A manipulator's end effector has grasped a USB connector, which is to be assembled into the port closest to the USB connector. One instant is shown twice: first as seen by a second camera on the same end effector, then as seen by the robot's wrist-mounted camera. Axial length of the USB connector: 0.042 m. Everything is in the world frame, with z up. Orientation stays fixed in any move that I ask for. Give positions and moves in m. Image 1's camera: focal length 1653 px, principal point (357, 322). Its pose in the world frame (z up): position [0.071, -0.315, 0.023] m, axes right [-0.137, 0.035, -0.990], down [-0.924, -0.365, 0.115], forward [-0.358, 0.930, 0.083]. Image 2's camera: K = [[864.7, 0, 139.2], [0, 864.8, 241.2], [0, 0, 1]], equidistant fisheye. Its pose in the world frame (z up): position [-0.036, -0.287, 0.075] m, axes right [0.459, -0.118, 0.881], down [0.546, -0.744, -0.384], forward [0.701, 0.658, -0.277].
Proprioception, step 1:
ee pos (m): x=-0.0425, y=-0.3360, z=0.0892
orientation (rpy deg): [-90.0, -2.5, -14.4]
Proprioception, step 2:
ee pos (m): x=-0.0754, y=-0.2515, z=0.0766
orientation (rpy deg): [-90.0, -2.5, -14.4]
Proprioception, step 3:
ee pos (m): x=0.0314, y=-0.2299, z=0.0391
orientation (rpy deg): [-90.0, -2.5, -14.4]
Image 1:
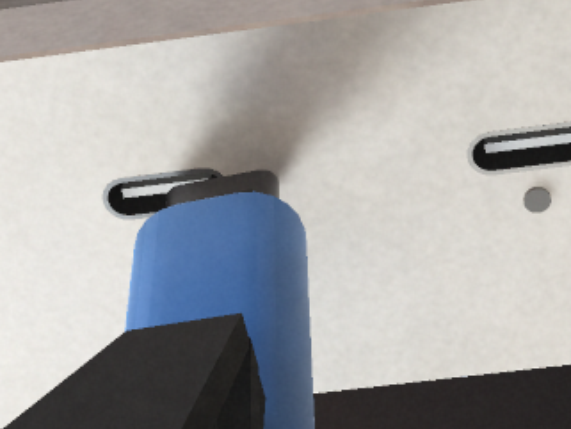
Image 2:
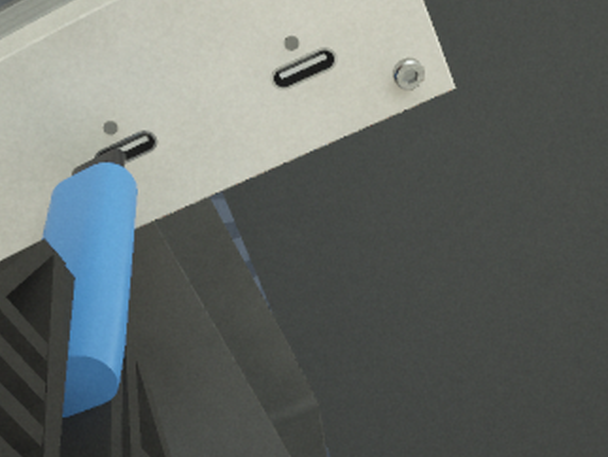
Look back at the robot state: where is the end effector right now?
x=0.0314, y=-0.2299, z=0.0391

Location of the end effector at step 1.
x=-0.0425, y=-0.3360, z=0.0892

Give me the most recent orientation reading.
[-90.0, -2.5, -14.4]
